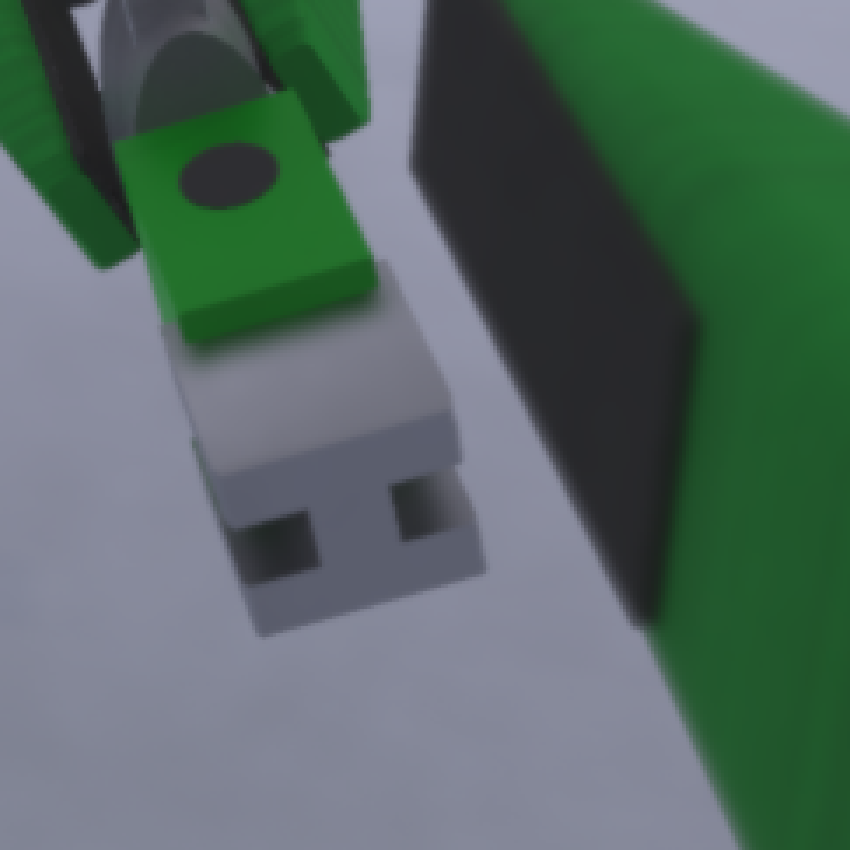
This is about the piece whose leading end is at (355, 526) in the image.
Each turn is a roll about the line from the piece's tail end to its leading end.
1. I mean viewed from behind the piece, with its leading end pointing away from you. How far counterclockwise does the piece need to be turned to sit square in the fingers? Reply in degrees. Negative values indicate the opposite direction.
-16.7
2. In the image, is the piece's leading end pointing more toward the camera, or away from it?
Toward
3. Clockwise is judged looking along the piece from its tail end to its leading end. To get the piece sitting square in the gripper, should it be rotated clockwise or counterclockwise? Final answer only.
Clockwise
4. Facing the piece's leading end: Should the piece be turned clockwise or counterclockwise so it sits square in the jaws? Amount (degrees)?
16.7 degrees counterclockwise
